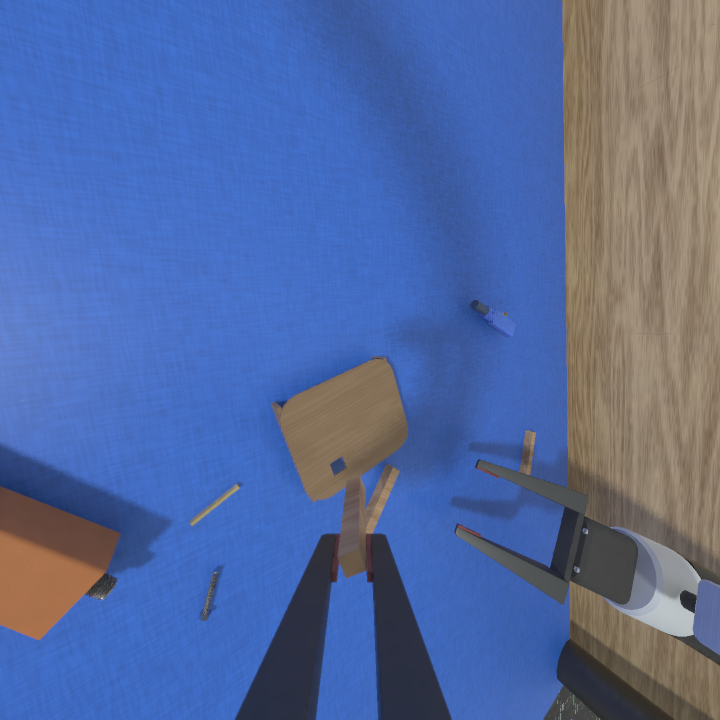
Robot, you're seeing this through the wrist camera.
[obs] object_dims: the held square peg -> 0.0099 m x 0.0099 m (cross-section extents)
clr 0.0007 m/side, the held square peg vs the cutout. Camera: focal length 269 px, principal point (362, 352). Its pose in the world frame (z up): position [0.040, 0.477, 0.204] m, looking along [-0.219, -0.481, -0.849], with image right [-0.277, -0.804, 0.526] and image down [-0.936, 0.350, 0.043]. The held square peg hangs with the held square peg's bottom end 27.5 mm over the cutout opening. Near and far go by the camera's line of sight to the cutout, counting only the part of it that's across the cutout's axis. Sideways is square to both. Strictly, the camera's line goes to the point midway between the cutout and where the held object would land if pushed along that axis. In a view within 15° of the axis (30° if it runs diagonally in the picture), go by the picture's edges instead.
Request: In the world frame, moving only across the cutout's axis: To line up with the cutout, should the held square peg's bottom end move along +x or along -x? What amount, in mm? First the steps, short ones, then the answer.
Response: Move toward the bottom of the picture ≈ -1.4 mm, along [-0.40, 0.92, 0.00]
Move to the far side ≈ -0.5 mm, along [-0.92, -0.40, 0.00]
x: -1.4 × -0.4 + -0.5 × -0.92 = 1.0 mm
Final answer: 1.0 mm +x

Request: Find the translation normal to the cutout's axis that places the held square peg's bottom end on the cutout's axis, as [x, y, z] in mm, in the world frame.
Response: [1.1, -1.1, 0.0]

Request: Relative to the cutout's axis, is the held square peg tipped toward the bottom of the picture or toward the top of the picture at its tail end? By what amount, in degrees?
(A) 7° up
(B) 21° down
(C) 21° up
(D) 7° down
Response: B

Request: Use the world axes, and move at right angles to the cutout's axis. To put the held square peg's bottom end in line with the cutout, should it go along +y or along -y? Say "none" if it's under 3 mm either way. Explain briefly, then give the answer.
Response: Move toward the bottom of the picture ≈ -1.4 mm, along [-0.40, 0.92, 0.00]
Move to the far side ≈ -0.5 mm, along [-0.92, -0.40, 0.00]
y: -1.4 × 0.92 + -0.5 × -0.4 = -1.1 mm
Final answer: none

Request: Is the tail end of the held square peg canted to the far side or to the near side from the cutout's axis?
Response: Near side

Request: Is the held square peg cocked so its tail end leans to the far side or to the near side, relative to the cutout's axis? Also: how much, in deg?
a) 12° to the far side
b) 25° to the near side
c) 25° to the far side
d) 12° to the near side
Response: b

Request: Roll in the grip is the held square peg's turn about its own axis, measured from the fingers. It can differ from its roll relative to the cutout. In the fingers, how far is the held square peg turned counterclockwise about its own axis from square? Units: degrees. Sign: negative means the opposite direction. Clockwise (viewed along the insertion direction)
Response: 22
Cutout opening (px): (338, 466)
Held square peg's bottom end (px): (355, 484)
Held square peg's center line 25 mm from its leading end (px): (354, 504)
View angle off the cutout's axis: 36°
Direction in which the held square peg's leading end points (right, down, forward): [0.00, 0.00, 1.00]
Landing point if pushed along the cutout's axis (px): (338, 468)
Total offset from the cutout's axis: 1.5 mm
